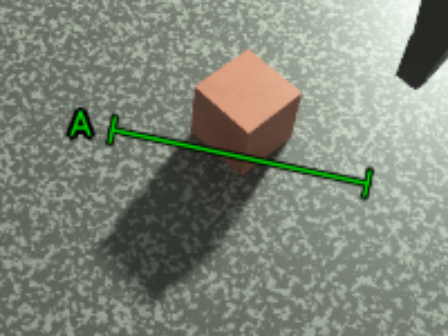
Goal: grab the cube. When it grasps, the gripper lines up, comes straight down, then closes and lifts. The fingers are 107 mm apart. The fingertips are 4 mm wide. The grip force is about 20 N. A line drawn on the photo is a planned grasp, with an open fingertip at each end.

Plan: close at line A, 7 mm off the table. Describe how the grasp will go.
A finger catches its edge, and pushes it aside.
